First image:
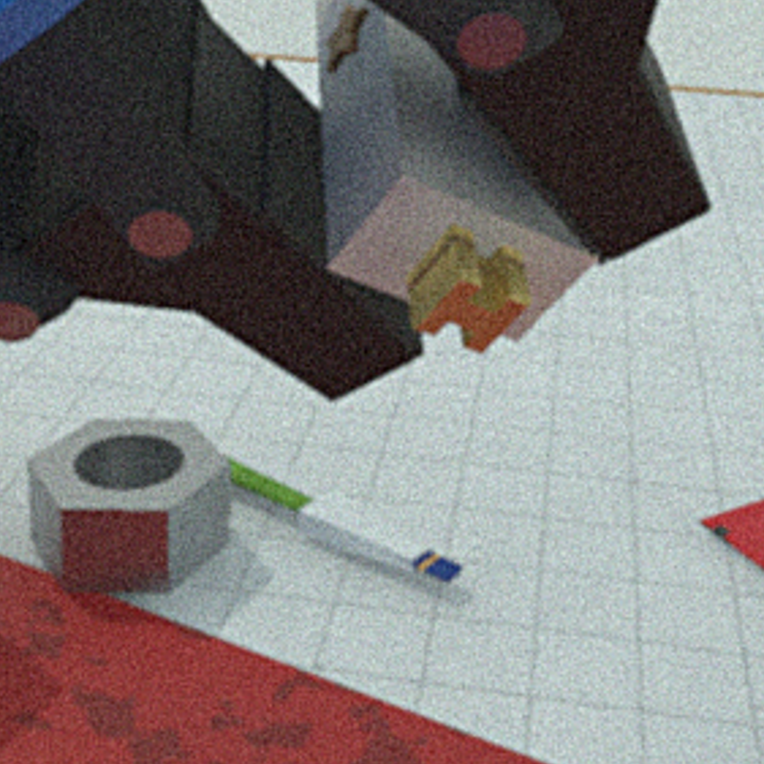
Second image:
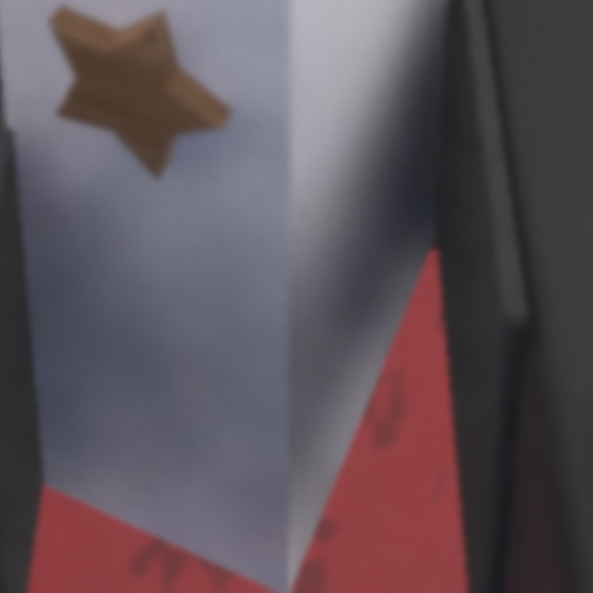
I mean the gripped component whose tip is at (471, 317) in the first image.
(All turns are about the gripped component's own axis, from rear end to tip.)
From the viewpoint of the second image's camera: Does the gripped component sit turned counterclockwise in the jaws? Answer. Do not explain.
no
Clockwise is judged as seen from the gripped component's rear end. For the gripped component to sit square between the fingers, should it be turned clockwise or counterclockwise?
counterclockwise
